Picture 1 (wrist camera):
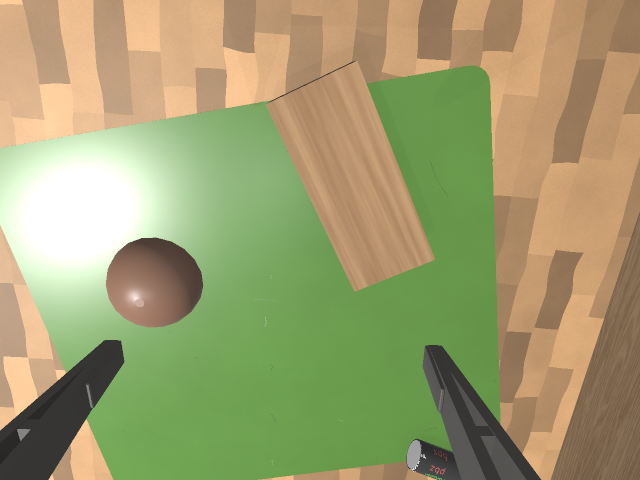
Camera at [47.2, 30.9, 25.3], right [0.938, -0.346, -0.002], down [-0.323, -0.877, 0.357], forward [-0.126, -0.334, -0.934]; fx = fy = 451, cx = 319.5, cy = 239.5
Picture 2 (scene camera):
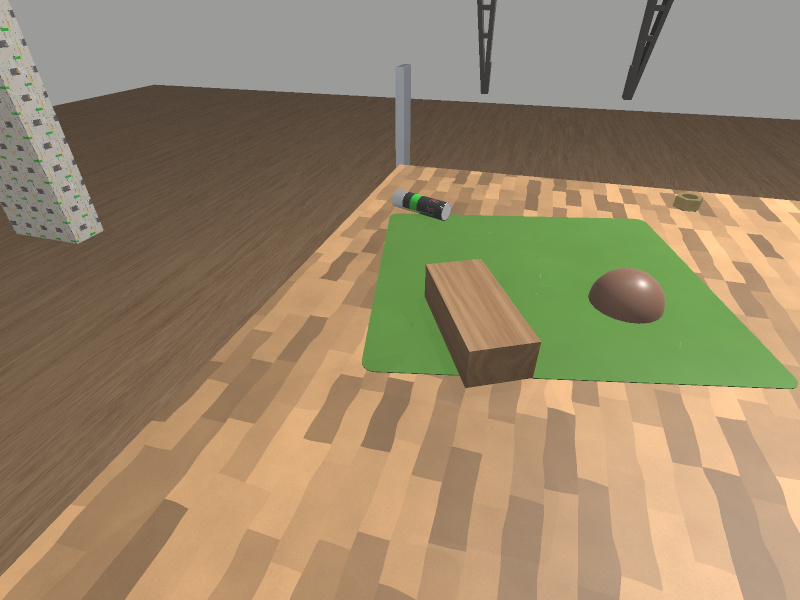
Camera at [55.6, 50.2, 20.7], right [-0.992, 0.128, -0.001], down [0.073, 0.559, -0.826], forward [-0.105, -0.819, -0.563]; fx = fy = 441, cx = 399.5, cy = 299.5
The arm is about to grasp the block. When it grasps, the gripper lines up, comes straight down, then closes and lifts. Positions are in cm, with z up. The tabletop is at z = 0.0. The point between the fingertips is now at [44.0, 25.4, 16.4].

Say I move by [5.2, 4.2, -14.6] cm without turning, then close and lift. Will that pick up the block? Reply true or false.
false

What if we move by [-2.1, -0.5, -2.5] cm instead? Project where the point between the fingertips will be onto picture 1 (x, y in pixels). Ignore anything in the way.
[223, 337]

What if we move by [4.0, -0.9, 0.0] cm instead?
[450, 335]
